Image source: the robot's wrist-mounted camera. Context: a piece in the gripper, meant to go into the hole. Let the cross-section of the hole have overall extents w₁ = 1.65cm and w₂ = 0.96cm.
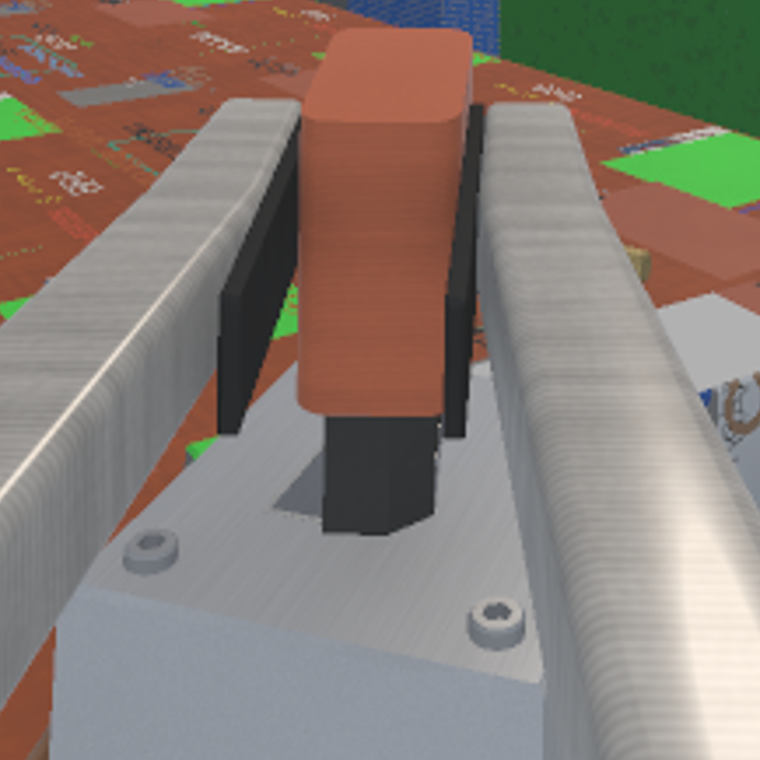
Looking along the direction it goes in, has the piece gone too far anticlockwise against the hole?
Yes

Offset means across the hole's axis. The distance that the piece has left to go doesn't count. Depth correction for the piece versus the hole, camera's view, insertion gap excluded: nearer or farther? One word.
farther

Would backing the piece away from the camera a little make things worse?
No

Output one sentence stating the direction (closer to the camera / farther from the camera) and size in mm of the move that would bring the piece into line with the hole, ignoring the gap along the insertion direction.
Move it 11.1 mm farther from the camera.

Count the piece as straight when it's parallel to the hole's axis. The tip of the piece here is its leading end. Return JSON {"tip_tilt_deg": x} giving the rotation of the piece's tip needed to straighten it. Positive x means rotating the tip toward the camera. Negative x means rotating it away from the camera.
{"tip_tilt_deg": 8}

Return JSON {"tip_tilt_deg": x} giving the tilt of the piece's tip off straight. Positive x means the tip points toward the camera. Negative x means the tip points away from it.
{"tip_tilt_deg": -8}

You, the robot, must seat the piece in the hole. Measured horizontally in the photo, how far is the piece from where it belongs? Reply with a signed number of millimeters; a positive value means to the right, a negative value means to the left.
+3.4 mm
